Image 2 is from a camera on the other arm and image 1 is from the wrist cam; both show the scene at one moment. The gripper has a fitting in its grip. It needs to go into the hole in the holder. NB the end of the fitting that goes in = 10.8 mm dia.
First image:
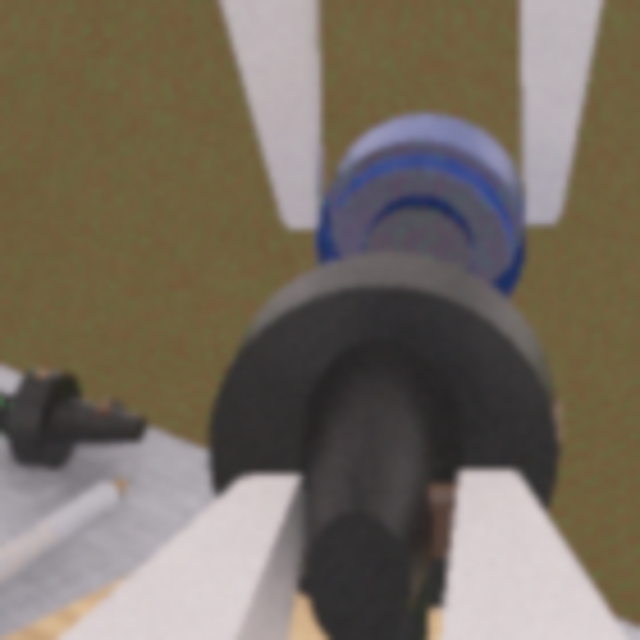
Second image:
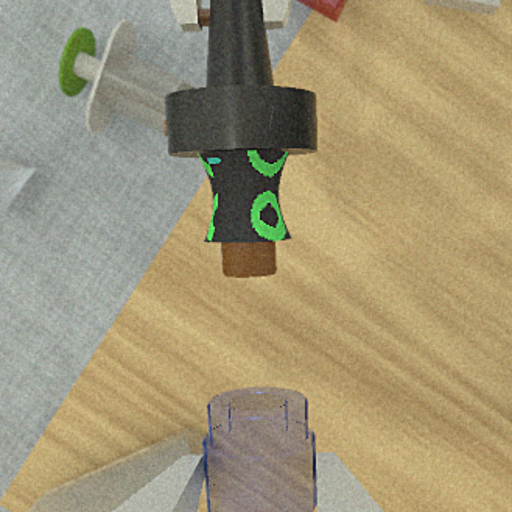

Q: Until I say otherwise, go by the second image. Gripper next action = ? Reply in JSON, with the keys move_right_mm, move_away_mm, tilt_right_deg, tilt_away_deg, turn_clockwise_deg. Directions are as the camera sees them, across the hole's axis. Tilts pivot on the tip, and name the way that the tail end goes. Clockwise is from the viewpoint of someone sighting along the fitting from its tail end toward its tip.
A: {"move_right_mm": 0.3, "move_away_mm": 0.2, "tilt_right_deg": 0, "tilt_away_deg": 0, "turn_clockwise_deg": 0}
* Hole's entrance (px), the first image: [417, 262]
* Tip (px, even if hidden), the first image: [405, 332]
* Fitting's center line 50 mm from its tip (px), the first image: [366, 543]
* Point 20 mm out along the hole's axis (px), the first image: [406, 314]
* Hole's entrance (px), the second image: [257, 400]
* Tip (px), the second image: [249, 274]
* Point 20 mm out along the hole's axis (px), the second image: [253, 306]
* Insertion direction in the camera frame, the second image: [0.03, 0.96, 0.27]
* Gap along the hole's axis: 26.6 mm
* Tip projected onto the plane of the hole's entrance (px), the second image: [255, 401]
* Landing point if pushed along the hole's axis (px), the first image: [419, 260]
